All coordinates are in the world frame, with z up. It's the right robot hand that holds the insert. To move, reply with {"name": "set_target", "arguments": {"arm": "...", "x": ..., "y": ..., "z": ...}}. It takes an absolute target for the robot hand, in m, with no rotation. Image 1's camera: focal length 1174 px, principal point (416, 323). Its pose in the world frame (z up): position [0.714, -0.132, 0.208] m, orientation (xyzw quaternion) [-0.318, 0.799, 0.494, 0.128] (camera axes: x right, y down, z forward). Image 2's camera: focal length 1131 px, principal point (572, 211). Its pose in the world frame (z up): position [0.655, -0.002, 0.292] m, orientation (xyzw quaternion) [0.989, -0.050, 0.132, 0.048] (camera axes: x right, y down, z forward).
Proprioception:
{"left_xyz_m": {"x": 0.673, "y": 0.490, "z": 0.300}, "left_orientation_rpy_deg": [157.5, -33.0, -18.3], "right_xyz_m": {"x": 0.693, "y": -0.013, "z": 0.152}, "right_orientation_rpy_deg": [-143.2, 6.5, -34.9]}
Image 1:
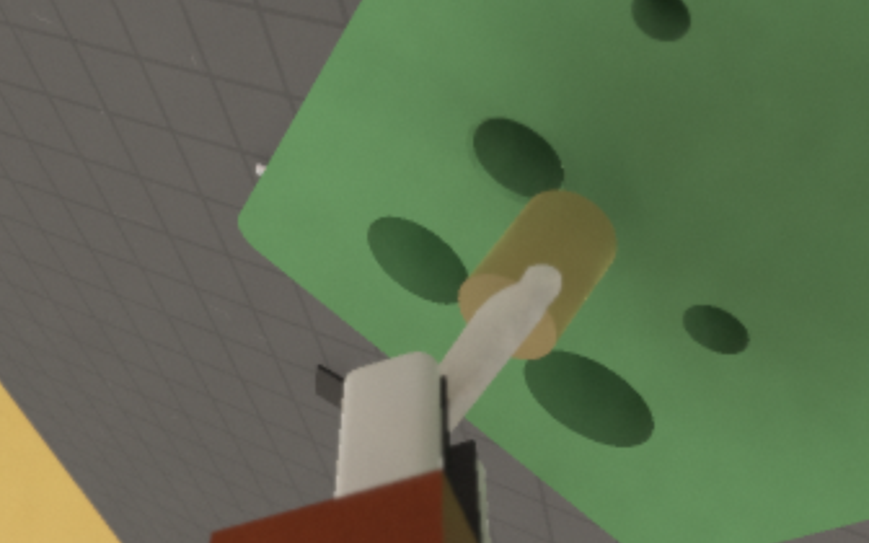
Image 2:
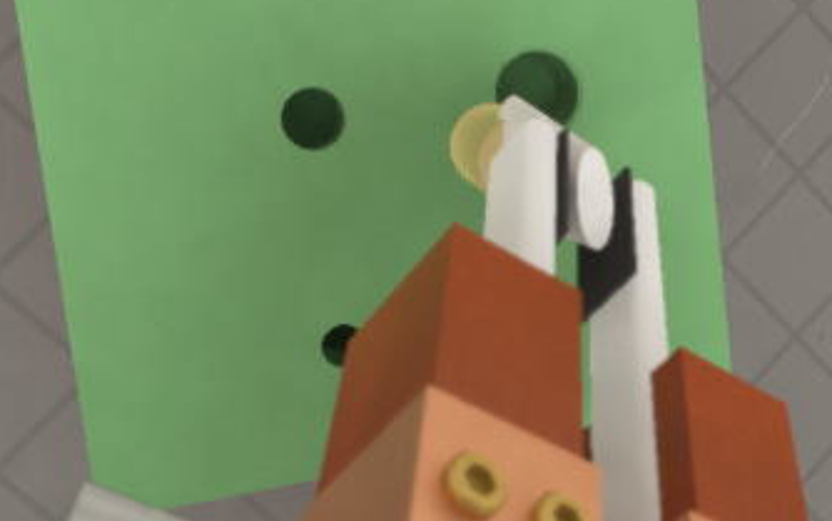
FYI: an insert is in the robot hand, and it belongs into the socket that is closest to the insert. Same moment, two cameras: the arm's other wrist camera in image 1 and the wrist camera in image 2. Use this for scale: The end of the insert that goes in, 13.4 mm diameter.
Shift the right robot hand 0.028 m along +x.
{"name": "set_target", "arguments": {"arm": "right", "x": 0.721, "y": -0.013, "z": 0.152}}
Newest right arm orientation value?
[-143.2, 6.5, -34.9]
